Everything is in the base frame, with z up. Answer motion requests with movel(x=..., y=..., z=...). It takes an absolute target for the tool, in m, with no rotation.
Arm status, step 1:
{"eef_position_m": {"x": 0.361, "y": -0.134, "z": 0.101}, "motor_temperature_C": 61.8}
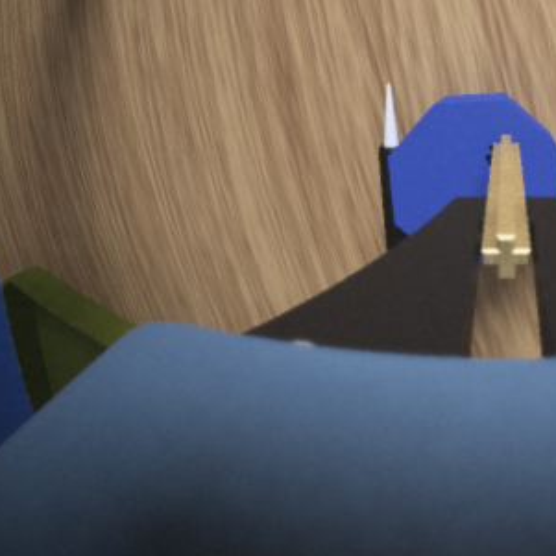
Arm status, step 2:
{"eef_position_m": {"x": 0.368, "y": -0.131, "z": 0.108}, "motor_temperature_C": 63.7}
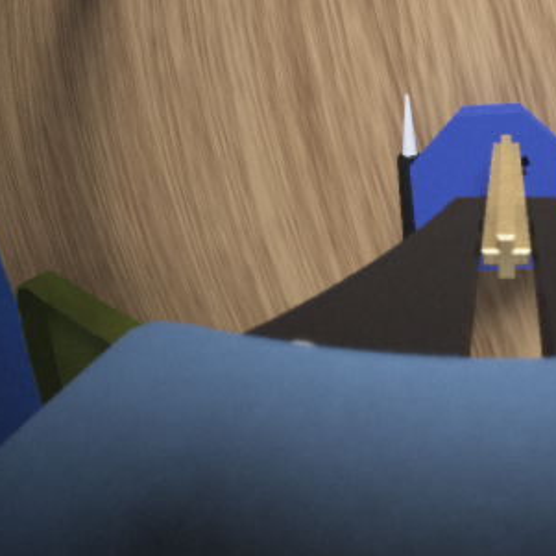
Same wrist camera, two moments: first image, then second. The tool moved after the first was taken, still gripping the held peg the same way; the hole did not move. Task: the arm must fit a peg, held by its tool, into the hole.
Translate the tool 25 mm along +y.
movel(x=0.368, y=-0.106, z=0.108)
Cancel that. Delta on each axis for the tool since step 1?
{"x": 0.007, "y": 0.003, "z": 0.007}
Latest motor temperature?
63.7 C
